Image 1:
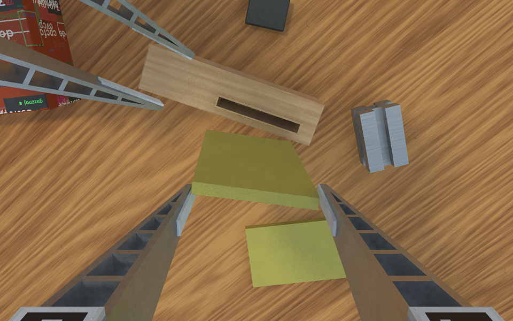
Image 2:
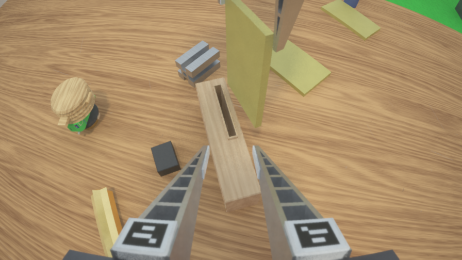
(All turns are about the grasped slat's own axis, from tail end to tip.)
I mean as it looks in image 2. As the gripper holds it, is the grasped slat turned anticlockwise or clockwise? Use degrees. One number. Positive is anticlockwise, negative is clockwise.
-9
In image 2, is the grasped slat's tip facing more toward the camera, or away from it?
Away
